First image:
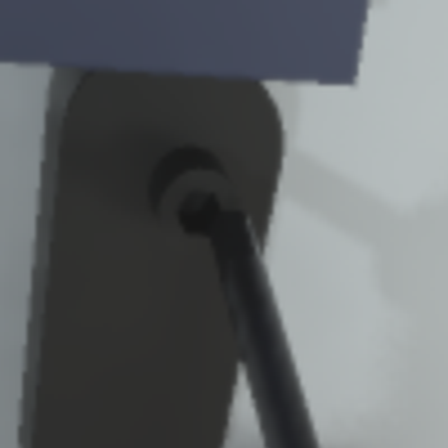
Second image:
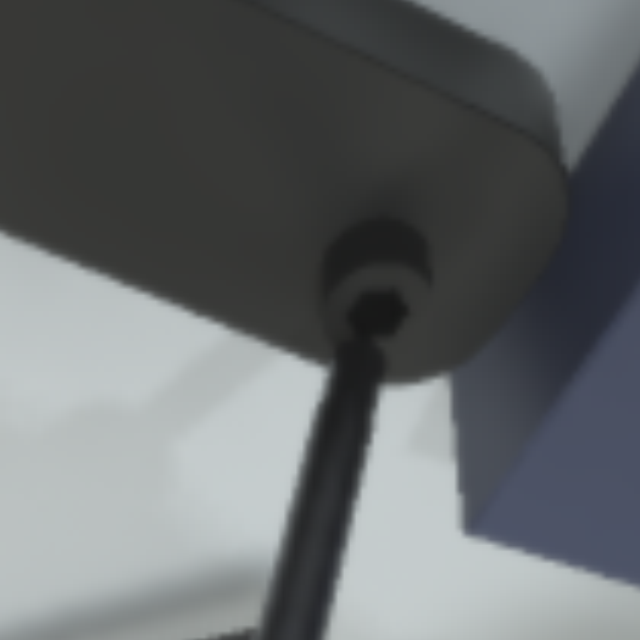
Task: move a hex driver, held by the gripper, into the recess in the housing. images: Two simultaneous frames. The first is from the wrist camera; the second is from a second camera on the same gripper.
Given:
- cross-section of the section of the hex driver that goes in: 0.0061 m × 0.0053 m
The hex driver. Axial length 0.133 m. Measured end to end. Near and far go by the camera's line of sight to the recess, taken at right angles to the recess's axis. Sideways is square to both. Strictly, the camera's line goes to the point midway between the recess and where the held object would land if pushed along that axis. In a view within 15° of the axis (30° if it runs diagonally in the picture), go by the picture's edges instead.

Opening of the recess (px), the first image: [199, 213]
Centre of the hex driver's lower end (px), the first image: [230, 227]
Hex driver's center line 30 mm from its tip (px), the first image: [274, 383]
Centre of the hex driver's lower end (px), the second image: [358, 361]
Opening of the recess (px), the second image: [377, 314]
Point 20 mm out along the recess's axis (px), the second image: [385, 448]
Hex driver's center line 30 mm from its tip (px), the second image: [312, 546]
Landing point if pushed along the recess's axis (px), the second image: [357, 342]
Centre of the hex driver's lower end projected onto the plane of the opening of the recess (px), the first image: [225, 217]
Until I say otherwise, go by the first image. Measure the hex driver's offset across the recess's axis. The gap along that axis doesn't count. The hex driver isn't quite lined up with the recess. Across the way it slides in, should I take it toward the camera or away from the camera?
toward
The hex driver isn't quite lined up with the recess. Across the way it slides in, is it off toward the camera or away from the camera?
away
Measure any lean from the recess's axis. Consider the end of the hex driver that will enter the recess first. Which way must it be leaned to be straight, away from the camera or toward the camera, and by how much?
Away from the camera, 9°
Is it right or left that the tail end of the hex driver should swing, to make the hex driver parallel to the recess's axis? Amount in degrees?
Right, 7 degrees
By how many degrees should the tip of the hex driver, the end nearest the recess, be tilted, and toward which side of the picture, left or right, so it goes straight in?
7° to the left
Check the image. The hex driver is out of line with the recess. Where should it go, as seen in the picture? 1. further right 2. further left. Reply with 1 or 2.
2
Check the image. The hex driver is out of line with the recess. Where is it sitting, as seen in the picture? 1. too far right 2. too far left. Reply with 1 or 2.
1
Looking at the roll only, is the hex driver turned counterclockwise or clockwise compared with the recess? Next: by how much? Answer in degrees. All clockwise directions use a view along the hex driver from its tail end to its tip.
Counterclockwise, 10 degrees
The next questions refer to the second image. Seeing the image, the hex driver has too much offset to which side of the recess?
The left
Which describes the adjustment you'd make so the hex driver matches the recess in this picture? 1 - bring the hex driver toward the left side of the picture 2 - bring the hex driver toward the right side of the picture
2
